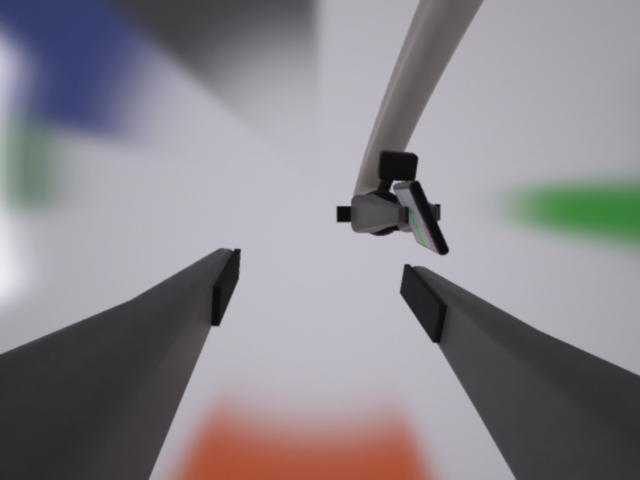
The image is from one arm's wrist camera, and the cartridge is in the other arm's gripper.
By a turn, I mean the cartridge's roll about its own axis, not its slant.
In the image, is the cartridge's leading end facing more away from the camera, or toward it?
toward

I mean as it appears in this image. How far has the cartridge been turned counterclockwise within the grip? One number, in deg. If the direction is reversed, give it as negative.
24

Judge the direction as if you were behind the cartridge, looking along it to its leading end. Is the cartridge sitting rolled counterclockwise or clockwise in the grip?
clockwise

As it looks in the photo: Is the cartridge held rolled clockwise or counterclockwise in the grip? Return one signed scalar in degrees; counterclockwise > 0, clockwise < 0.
24
